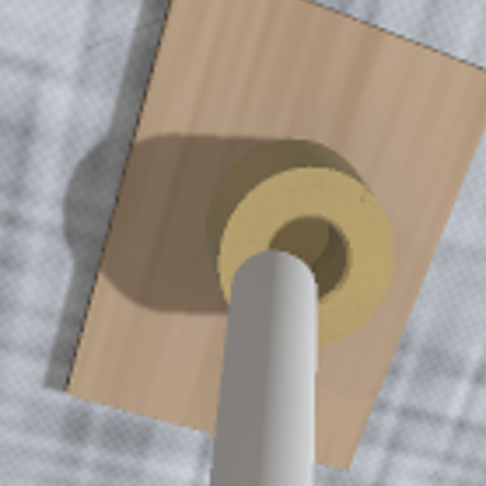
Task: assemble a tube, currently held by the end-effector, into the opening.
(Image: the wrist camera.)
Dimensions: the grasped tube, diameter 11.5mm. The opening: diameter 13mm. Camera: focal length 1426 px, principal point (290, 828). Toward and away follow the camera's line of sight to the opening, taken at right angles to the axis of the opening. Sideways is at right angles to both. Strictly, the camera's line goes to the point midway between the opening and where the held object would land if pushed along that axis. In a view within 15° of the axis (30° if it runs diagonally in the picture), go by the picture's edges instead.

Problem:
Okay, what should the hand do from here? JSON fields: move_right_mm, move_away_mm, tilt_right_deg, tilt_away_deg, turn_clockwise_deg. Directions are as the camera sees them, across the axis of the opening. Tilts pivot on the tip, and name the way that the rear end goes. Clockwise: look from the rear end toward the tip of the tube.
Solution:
{"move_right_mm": 6.2, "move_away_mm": 12.3, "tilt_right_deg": 12, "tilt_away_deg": -1, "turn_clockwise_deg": 0}
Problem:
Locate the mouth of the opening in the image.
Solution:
(307, 261)
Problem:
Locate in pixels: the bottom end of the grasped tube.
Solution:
(273, 293)
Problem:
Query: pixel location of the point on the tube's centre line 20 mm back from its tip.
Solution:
(268, 367)
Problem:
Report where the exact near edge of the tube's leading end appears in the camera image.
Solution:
(254, 254)
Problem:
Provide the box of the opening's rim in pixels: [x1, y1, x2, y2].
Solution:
[266, 219, 347, 303]
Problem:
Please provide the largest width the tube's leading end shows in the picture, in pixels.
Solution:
86
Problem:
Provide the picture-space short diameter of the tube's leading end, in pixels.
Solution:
83
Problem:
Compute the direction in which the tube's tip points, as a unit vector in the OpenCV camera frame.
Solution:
[0.02, -0.72, 0.70]
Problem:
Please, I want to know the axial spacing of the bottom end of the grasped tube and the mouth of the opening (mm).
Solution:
36.7
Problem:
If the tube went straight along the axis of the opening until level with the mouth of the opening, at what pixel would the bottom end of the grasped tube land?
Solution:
(236, 210)
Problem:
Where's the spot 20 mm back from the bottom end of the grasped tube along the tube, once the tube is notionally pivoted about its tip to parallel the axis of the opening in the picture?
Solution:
(299, 349)
